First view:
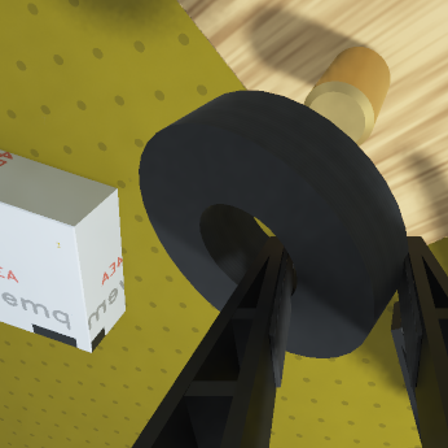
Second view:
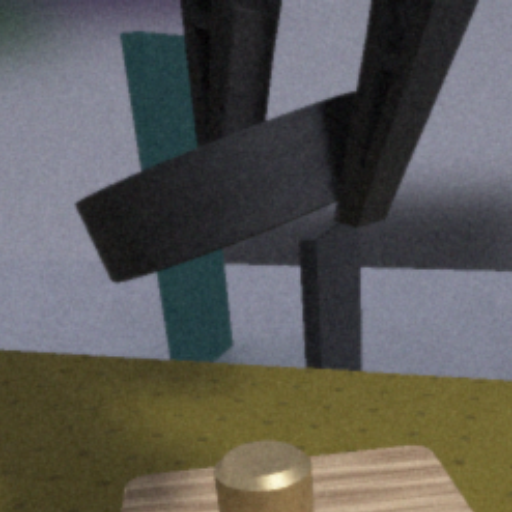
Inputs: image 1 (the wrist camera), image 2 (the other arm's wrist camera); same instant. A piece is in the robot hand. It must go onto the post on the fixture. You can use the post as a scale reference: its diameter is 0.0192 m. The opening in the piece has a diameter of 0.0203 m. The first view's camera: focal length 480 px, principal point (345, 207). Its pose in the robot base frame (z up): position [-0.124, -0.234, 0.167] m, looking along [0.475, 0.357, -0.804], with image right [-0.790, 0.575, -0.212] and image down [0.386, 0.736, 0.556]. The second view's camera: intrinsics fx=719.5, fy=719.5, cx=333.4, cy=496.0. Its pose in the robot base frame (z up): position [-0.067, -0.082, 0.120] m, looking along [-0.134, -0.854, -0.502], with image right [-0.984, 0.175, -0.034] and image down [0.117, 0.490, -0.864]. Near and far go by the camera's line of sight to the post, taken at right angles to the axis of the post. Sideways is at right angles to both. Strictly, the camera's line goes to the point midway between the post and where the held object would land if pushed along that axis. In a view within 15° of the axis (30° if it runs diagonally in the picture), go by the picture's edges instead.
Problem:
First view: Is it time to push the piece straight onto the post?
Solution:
Not yet. Swing the piece's rear end 14° right and 12° closer to the camera, pivoting on its leading end. Shift the piece 1 mm left and 1 mm farther from the camera. Then guide it straight on.
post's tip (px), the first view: (336, 120)
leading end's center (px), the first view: (289, 213)
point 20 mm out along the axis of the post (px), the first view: (315, 157)
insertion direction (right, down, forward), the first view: [0.21, -0.56, 0.80]
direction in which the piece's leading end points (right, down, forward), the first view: [0.50, -0.55, 0.67]
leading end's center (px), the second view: (247, 227)
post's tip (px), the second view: (262, 457)
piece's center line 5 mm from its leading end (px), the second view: (236, 196)
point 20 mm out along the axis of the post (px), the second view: (252, 359)
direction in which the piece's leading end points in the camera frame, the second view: [0.34, 0.85, 0.41]
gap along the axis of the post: 43 mm
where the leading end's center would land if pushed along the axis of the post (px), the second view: (268, 457)
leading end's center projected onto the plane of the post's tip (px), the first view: (340, 118)
